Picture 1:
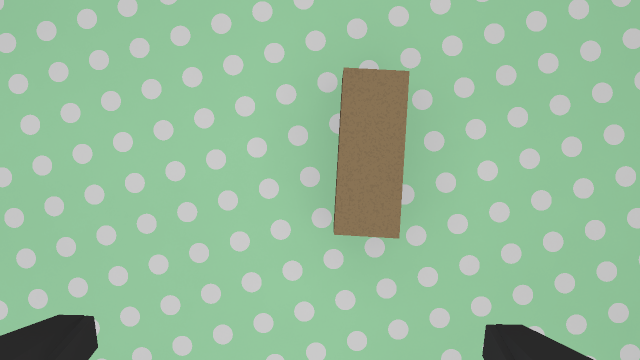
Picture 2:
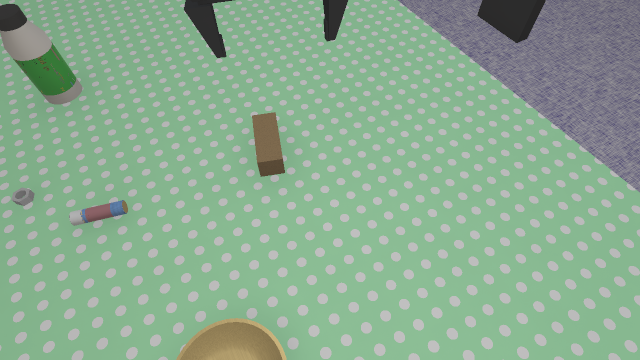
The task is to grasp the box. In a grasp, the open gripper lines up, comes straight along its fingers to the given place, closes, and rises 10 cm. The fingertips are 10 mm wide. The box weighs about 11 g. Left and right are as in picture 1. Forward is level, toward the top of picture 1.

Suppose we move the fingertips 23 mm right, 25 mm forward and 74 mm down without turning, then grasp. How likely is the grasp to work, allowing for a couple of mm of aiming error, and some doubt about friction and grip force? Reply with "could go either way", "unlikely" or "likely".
likely

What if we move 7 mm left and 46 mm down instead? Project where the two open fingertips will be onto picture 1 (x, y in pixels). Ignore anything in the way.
(140, 288) and (421, 294)
